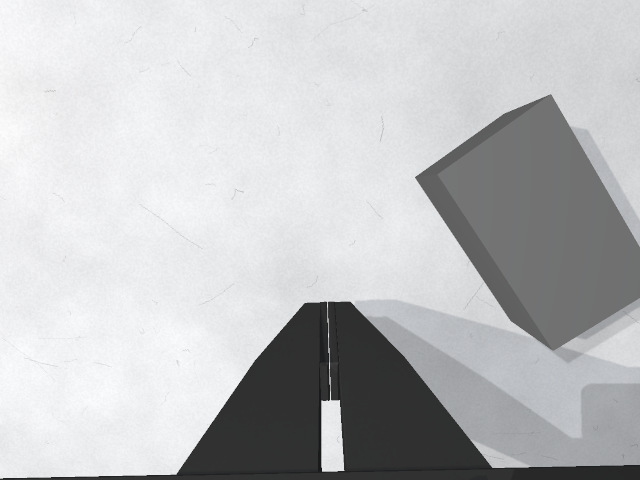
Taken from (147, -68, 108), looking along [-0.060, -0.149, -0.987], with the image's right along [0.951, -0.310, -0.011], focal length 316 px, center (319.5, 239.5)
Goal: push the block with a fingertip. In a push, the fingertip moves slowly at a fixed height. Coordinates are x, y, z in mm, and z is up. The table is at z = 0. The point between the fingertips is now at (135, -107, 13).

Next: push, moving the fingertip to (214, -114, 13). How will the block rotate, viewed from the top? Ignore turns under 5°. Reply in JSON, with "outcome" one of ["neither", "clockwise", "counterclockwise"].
{"outcome": "counterclockwise"}
